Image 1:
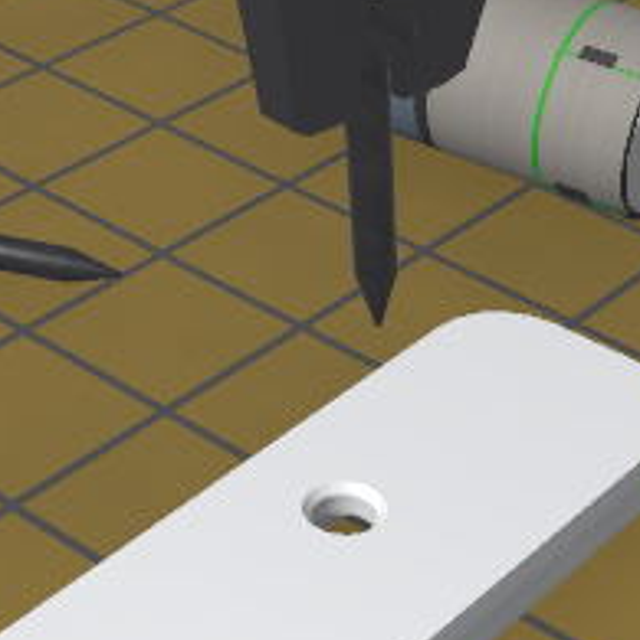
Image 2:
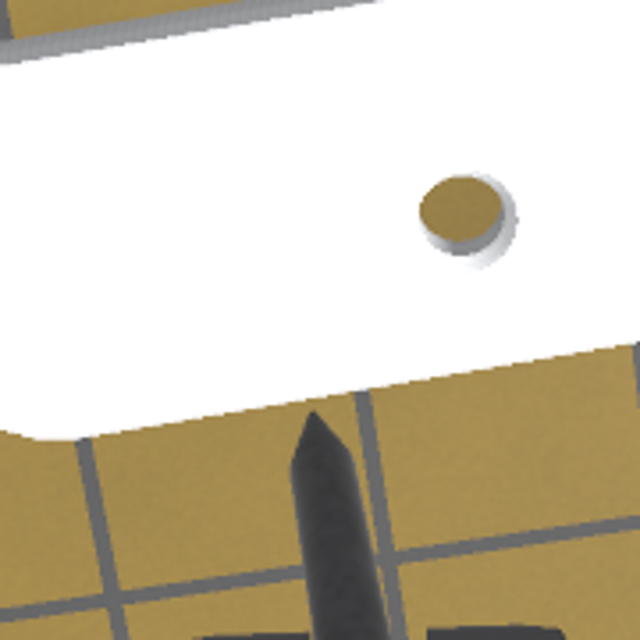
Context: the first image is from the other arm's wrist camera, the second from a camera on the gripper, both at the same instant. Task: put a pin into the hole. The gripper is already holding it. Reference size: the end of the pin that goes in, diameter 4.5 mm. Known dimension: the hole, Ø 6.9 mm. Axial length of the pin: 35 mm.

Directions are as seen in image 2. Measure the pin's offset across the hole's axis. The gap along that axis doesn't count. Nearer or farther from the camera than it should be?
farther
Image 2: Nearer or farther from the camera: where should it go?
nearer
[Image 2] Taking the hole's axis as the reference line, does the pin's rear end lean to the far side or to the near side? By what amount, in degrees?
1 degree to the far side
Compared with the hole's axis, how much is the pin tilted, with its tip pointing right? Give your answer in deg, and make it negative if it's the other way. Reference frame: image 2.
-6
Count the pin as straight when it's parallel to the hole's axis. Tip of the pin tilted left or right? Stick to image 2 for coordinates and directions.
Left
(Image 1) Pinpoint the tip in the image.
(378, 324)
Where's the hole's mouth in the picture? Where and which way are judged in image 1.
(344, 507)
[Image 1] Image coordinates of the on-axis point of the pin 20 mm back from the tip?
(370, 160)
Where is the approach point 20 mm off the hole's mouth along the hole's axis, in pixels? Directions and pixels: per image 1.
(351, 348)
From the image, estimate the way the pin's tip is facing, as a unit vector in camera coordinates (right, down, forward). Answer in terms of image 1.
[0.05, 0.65, 0.75]
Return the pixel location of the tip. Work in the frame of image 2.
(312, 415)
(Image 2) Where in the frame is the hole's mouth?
(462, 221)
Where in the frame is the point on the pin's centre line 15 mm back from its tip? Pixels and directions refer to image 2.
(335, 541)
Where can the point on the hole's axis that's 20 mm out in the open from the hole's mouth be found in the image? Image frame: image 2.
(481, 352)
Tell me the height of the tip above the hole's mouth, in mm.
13.4
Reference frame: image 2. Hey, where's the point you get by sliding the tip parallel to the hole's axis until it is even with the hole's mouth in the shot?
(315, 322)
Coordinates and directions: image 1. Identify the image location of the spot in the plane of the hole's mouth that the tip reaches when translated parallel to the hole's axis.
(373, 427)
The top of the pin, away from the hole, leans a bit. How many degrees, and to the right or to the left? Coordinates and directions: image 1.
5° to the left
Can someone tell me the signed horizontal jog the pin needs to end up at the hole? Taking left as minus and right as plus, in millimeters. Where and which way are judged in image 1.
-2.6 mm
